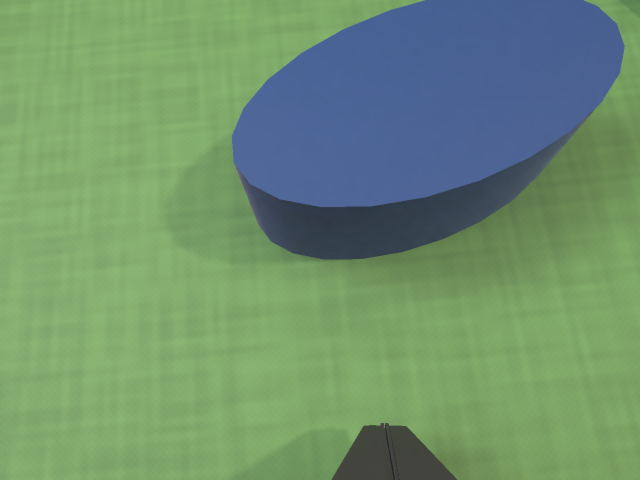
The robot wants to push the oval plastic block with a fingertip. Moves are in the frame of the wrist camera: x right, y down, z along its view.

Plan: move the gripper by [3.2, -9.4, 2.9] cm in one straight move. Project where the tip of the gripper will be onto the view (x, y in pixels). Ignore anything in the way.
[496, 19]

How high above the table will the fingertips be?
1.6 cm

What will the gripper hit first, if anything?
The oval plastic block

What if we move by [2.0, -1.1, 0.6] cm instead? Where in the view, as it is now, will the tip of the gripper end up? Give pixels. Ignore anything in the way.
[476, 371]
